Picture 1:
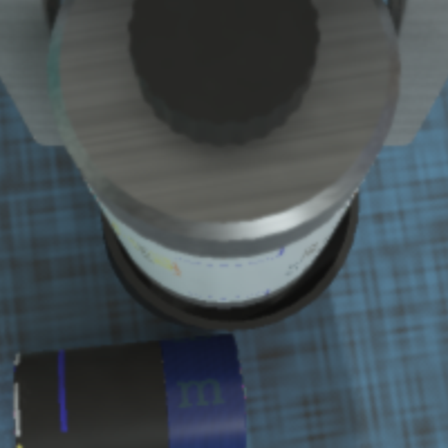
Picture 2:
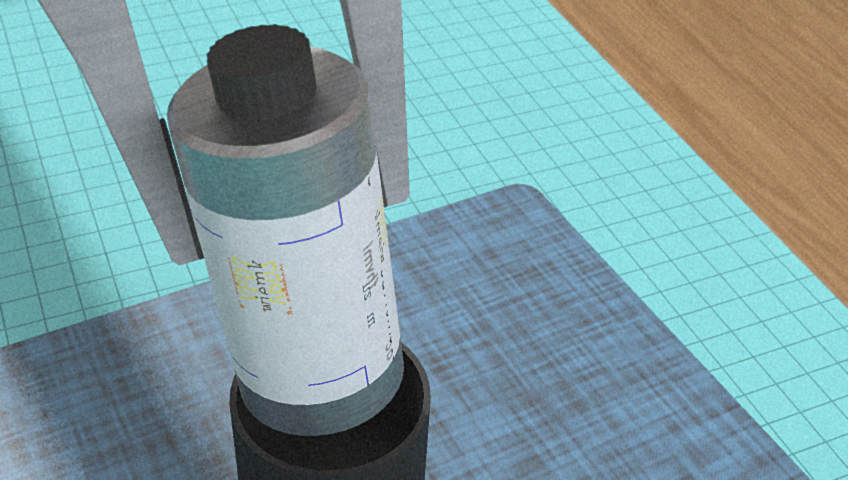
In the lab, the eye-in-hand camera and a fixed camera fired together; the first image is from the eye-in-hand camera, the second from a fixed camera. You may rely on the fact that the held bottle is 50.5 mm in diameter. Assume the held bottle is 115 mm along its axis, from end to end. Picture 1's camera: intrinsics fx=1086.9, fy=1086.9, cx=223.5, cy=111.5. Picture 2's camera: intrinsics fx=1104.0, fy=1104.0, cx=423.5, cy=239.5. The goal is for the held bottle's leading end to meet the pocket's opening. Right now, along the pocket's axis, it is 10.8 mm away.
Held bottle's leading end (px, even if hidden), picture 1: [224, 198]
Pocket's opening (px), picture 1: [231, 197]
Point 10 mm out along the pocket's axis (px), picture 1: [235, 192]
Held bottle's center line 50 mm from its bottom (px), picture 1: [224, 148]
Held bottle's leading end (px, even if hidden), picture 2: [322, 376]
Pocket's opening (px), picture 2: [330, 393]
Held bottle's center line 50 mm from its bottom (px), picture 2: [298, 253]
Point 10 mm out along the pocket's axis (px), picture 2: [330, 372]
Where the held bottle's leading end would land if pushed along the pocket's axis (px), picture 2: [323, 398]
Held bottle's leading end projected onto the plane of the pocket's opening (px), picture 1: [219, 203]
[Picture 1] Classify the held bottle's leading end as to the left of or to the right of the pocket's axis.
Left
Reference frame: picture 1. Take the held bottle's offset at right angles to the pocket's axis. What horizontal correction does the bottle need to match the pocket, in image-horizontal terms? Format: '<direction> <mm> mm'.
right 3 mm
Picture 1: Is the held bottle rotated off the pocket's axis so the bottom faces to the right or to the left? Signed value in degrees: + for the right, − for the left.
6
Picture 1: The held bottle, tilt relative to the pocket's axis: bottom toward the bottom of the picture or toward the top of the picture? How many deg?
Down, 4°
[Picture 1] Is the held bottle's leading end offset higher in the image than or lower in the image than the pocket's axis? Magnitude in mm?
Lower, 1 mm
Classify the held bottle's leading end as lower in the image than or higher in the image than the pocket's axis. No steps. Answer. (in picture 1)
Lower
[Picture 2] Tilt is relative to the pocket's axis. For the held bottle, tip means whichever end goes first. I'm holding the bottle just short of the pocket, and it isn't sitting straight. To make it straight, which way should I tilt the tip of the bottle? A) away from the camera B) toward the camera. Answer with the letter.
A
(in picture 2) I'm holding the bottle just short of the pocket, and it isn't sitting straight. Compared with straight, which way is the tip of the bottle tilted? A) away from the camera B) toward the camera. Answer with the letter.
B
